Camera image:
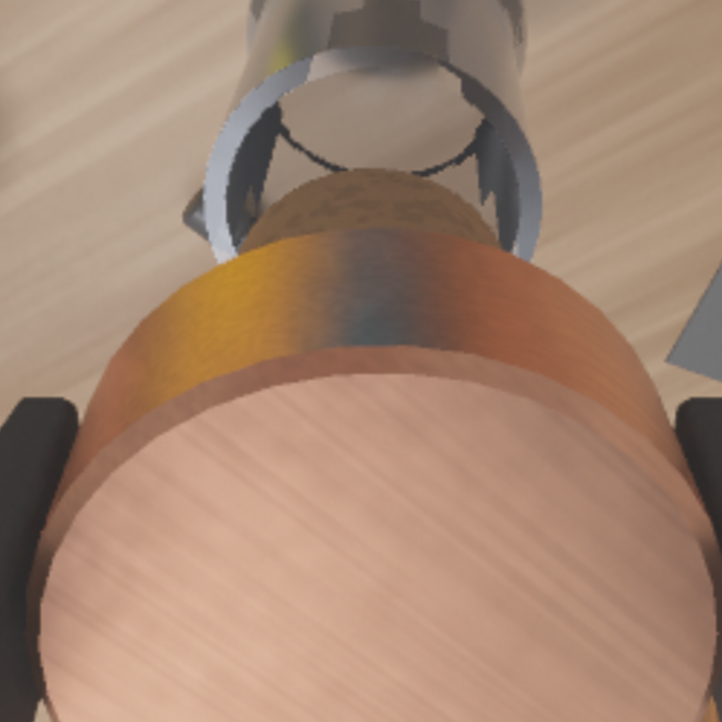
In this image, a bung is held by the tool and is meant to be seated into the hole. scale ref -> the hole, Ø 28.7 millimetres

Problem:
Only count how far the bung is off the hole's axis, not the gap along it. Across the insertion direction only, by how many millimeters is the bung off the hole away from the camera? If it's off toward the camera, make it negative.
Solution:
+1 mm
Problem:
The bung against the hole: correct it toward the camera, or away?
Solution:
toward the camera
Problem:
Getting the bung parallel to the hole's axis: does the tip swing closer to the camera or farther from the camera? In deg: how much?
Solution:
1.4° closer
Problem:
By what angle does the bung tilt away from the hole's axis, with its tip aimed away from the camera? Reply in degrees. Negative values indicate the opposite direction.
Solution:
1.4
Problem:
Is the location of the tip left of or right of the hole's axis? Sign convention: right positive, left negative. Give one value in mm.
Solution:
1
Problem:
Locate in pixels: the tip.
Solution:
(371, 300)
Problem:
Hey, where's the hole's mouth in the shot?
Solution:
(372, 212)
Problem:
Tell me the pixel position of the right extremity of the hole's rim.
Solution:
(519, 223)
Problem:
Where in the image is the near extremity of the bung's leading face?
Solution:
(381, 168)
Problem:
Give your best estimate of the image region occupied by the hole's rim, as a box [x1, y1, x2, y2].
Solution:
[225, 69, 519, 339]
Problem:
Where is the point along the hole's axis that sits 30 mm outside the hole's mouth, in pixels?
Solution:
(359, 372)
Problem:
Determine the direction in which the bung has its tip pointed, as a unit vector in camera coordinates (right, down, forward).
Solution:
[-0.01, -0.49, 0.87]
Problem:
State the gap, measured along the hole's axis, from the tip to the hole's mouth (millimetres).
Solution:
16
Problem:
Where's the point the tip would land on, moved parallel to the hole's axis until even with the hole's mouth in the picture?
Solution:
(376, 225)
